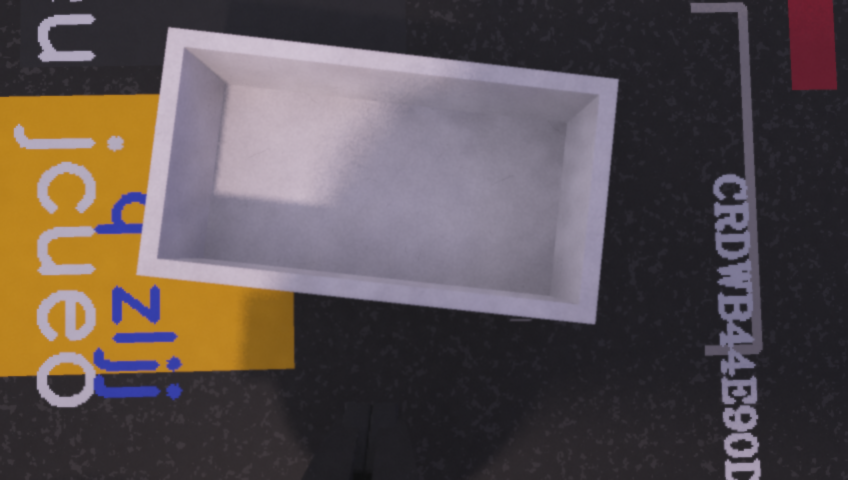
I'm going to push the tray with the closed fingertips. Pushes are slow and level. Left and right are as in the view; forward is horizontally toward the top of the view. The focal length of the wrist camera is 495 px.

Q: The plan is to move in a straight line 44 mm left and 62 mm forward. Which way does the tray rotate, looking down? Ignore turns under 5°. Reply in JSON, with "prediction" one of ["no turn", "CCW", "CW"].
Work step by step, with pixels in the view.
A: The push goes from [372, 412] to [202, 167].
In the view, it goes mostly up.
The center of mass is at [385, 186].
The push's line passes left of the center of mass.
Pushing up, left of the center of mass, turns it clockwise.
Answer: {"prediction": "CW"}

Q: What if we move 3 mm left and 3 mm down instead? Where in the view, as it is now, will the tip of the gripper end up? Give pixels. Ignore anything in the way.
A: [360, 408]
